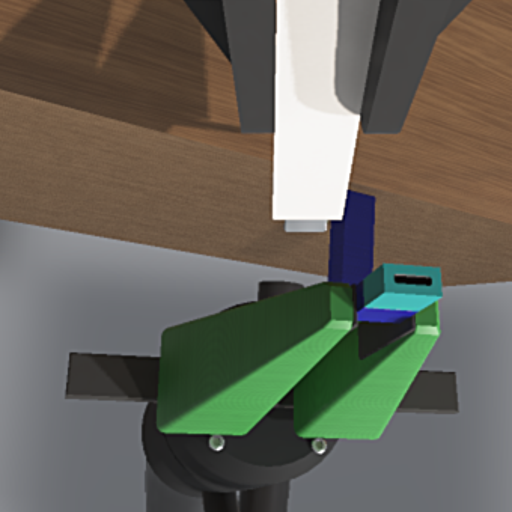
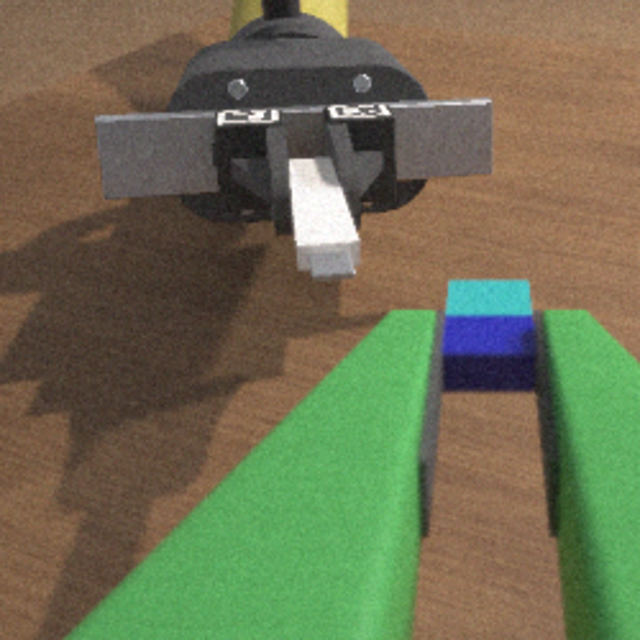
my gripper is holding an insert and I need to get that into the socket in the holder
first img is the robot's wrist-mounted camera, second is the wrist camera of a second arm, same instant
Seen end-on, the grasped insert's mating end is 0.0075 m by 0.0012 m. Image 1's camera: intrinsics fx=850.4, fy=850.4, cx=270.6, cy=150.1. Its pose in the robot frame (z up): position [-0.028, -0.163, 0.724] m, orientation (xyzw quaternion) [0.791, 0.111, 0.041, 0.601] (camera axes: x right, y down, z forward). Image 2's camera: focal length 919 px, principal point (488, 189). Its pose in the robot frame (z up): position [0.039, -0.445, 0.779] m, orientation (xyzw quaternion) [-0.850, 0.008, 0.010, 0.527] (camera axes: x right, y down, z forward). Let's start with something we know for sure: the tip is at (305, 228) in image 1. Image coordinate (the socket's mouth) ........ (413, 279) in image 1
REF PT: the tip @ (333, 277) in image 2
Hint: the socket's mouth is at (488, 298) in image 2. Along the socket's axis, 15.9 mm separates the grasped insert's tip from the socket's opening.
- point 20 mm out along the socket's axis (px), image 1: (455, 250)
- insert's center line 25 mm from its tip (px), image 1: (310, 171)
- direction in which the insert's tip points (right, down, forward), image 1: [0.00, 0.43, 0.90]
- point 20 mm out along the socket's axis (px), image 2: (488, 252)
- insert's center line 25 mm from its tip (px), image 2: (323, 232)
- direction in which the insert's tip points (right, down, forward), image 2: [0.24, 0.27, -0.93]
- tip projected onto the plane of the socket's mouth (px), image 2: (317, 316)
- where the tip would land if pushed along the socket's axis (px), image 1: (283, 254)
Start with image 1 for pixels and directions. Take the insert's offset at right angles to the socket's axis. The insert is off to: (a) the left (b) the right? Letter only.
a
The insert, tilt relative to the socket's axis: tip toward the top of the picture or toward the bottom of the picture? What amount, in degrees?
1.1° down
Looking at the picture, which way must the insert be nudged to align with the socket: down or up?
Down
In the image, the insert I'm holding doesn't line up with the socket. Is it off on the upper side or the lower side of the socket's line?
upper
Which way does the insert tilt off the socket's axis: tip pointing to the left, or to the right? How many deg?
13.6° right
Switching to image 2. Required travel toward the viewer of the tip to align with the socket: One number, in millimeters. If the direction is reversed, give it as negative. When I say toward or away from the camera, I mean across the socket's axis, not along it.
8.9
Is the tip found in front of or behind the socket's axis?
behind
